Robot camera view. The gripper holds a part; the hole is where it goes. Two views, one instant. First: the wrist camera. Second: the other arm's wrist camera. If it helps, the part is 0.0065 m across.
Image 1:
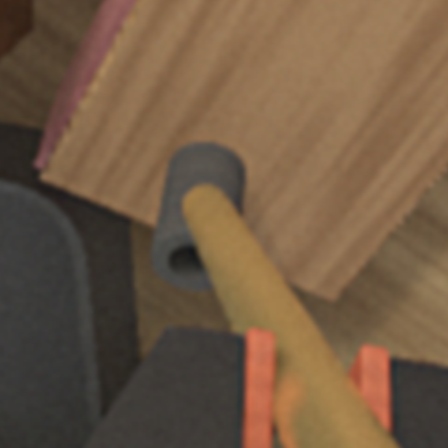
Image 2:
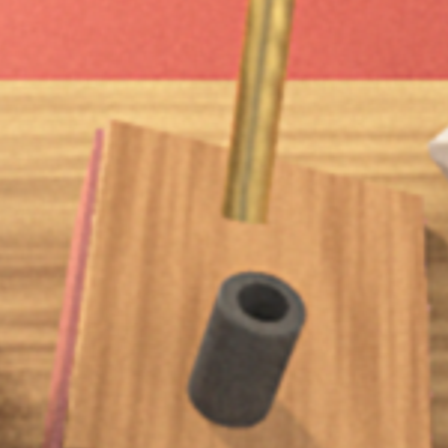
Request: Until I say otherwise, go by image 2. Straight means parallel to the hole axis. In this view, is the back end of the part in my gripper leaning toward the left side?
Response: Yes
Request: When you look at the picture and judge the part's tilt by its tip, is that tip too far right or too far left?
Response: The tip is too far right.
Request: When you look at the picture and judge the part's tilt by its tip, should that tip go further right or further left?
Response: The tip should go further left.
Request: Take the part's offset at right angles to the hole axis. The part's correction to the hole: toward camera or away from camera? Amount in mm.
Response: Toward camera, 12.0 mm.
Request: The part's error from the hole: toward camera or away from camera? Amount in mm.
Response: Away from camera, 12.0 mm.
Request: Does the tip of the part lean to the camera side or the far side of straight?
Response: It leans to the camera side, by 34.1°.
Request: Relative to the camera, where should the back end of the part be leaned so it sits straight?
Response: Toward the camera
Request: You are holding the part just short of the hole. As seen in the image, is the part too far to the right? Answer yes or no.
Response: No
